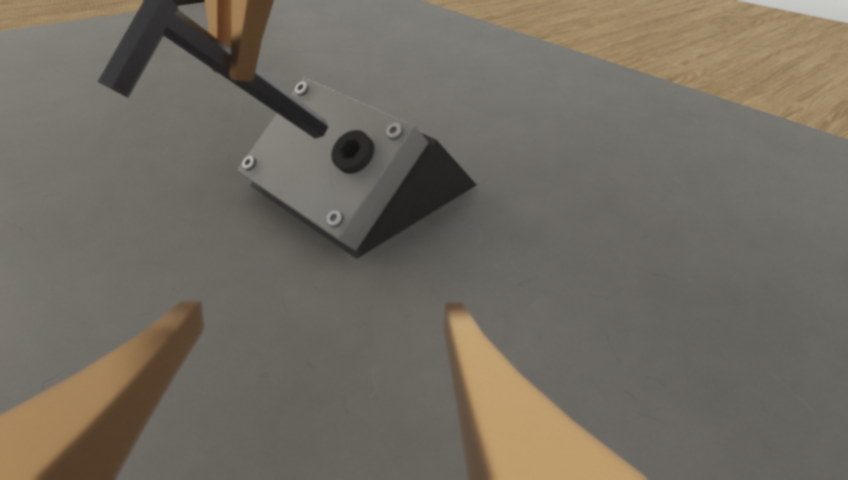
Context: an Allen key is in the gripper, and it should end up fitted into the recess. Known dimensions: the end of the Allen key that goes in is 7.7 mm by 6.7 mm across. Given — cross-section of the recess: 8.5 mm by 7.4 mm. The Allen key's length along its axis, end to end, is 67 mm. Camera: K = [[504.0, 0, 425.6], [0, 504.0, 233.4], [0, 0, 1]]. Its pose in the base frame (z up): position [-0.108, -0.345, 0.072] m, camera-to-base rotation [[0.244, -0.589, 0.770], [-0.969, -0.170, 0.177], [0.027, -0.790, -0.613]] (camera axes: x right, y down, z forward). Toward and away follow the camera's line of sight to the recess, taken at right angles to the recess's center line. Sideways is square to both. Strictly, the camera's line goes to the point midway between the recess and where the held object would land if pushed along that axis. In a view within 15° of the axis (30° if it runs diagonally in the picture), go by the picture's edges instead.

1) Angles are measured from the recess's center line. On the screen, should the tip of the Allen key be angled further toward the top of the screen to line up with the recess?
No
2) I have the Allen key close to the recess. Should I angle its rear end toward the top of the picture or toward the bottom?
Top
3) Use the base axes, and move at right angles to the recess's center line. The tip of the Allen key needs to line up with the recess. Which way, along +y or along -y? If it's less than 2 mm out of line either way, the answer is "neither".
-y
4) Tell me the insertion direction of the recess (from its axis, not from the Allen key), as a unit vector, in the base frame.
[0.54, -0.29, -0.79]
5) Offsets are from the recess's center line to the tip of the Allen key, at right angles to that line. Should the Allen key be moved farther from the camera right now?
No
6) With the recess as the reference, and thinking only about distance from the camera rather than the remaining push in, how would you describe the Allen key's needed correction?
Closer to the camera
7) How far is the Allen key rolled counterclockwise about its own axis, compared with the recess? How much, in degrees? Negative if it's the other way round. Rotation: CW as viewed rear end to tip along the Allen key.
3.1
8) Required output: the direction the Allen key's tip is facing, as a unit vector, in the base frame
[0.59, -0.36, -0.73]
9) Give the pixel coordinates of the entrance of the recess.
(349, 148)
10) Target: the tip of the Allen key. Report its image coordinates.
(320, 129)
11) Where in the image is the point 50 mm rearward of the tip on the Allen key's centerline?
(201, 44)
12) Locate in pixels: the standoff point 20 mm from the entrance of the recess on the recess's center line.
(317, 118)
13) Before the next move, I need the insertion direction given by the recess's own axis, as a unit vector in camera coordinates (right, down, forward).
[0.40, 0.35, 0.85]
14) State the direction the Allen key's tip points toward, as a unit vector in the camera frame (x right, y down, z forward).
[0.47, 0.29, 0.83]
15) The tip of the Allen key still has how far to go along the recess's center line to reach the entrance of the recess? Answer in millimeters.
10.1 mm
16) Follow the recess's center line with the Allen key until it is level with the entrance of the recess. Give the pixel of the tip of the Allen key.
(336, 144)
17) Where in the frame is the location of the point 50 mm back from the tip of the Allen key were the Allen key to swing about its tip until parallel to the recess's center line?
(213, 31)
